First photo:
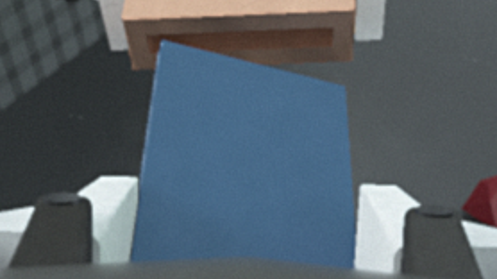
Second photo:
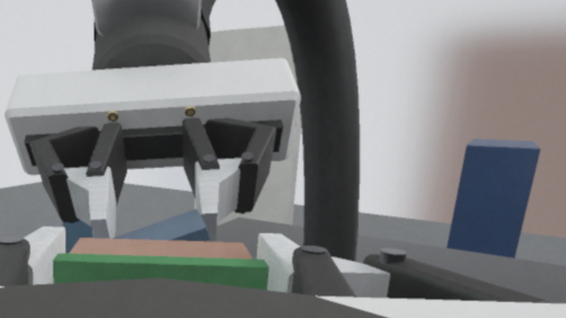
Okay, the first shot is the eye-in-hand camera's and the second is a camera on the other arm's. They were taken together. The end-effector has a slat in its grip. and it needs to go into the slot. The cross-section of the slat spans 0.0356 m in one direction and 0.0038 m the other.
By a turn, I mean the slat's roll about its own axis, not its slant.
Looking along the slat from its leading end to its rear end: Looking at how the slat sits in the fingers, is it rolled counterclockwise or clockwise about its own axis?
Counterclockwise
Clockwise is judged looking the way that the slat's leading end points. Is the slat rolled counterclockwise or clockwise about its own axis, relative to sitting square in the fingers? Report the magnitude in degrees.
Clockwise, 16°
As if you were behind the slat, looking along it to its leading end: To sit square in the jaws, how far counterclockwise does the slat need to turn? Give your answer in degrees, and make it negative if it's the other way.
16
